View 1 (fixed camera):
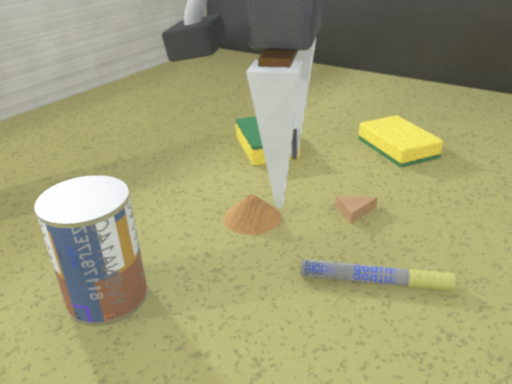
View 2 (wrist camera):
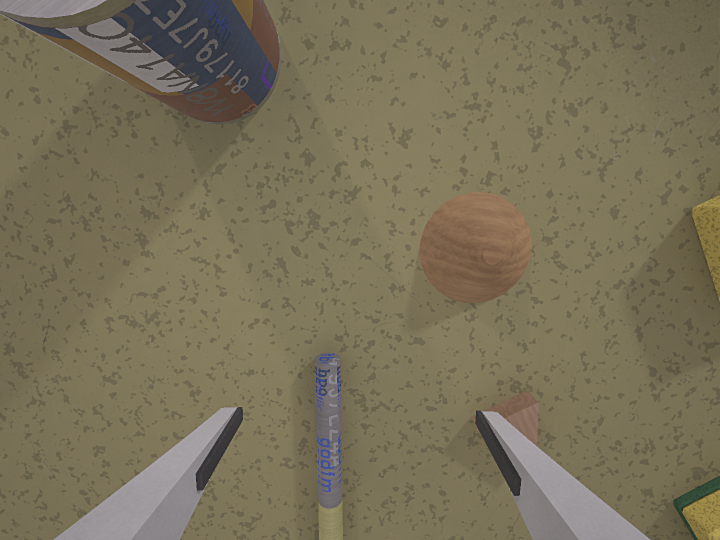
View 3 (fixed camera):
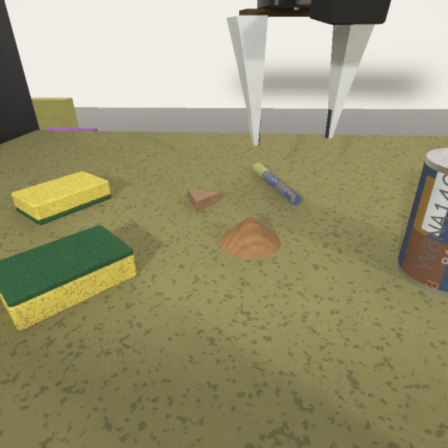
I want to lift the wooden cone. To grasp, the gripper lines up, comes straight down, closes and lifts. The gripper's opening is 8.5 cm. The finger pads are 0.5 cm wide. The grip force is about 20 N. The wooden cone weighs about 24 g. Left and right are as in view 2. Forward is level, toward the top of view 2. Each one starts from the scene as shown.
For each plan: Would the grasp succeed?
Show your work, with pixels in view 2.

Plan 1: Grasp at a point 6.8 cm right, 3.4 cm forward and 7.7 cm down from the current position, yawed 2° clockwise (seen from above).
Open fingertips: (404, 277) and (552, 285)
Their height above the table: 1.6 cm
Way in: clear.
The fingers overlap it by 0.4 cm from their tips.
They meet a corner or a slope.
That's too steep for friction to hold.
Answer: No.

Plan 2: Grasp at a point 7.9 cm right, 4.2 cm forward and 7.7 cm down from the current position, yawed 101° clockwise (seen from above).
Open fingertips: (479, 338) and (519, 193)
Their height above the table: 1.7 cm
Way in: clear.
The fingers overlap it by 0.9 cm from their tips.
They meet a corner or a slope.
That's too steep for friction to hold.
Answer: No.
